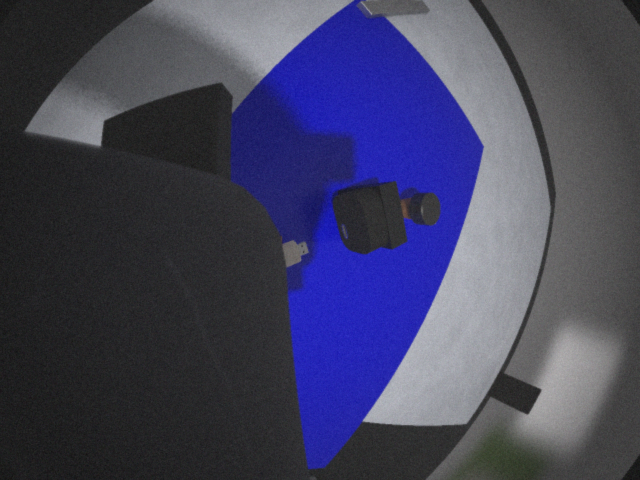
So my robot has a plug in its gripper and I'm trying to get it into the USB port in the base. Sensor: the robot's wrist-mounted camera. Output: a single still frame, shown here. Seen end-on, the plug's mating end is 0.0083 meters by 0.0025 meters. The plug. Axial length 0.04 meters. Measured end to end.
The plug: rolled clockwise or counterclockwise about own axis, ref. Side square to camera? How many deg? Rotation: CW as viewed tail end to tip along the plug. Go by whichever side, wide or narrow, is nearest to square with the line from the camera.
Unclear from this view: somewhere between 38 degrees clockwise and 1 degree clockwise. A closer look or another angle would help.
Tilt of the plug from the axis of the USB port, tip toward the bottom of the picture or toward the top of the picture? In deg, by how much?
0 degrees
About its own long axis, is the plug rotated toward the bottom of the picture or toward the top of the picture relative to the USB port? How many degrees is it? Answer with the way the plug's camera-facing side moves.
Can't tell exactly from this view: somewhere between 26 degrees up and 11 degrees down. I'd look again from closer, or from another side.
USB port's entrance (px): (344, 231)
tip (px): (306, 246)
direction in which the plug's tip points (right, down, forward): [0.85, -0.34, 0.39]
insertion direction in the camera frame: [0.85, -0.34, 0.39]
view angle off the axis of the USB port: 60 degrees
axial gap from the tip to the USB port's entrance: 3.01 cm
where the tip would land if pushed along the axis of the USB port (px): (344, 231)
